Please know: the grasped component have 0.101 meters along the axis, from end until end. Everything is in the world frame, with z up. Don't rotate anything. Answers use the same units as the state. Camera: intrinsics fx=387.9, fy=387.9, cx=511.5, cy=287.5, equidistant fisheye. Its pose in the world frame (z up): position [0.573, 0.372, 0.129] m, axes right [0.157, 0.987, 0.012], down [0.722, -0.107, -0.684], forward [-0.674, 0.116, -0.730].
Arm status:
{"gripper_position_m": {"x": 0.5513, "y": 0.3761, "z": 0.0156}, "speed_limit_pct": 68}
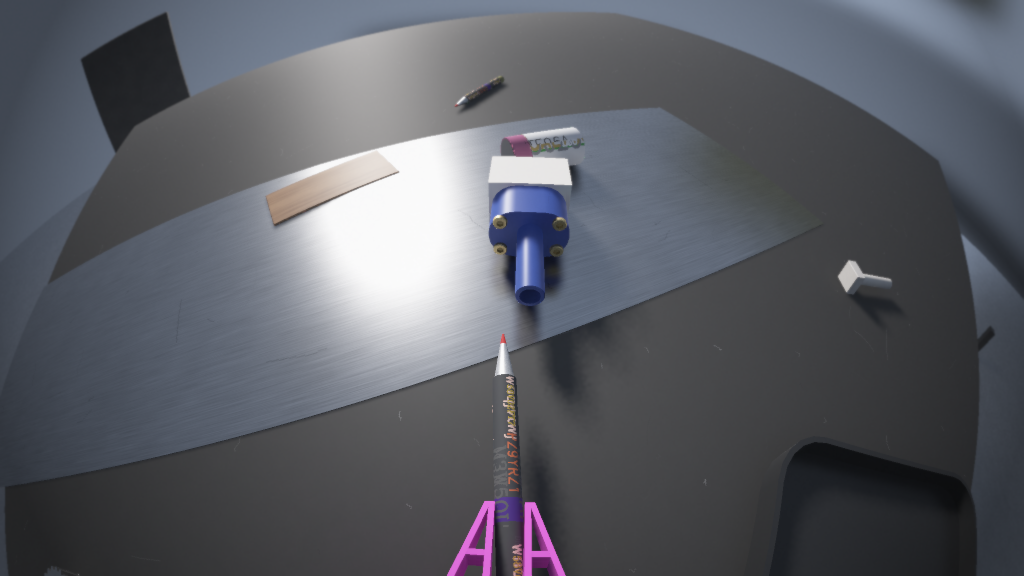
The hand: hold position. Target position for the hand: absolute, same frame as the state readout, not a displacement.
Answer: {"x": 0.5513, "y": 0.3761, "z": 0.0156}
